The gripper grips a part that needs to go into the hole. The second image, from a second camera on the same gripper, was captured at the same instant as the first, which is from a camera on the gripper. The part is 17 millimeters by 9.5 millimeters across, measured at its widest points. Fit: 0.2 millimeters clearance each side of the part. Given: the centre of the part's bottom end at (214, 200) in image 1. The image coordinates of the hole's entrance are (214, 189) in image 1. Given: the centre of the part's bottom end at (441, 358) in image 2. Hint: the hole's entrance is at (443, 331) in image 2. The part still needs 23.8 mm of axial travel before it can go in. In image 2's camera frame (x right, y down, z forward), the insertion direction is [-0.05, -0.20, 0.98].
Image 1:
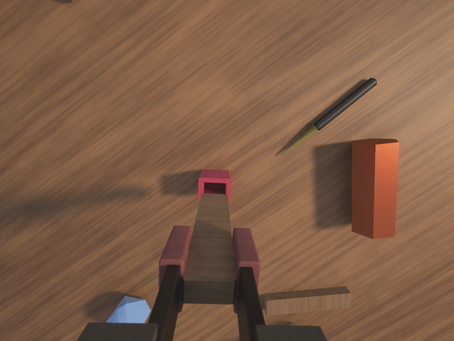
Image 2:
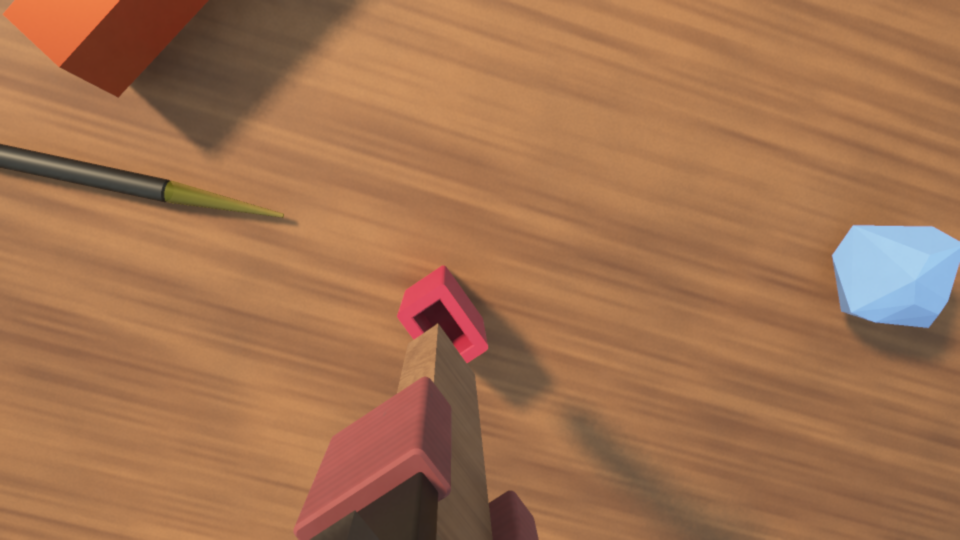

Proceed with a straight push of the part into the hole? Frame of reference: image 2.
Yes. It's lined up and straight, so push it straight in.
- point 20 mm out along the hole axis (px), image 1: (214, 198)
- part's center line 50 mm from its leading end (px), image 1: (212, 238)
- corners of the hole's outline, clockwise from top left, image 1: (203, 182), (226, 183), (225, 195), (202, 194)
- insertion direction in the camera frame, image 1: [-0.04, -0.20, 0.98]
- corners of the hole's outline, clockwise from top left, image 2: (412, 318), (440, 299), (472, 345), (445, 363)
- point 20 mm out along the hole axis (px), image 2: (441, 354)
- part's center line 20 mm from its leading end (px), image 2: (440, 388)
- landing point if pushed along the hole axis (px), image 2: (443, 331)
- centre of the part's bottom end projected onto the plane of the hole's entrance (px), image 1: (214, 189)
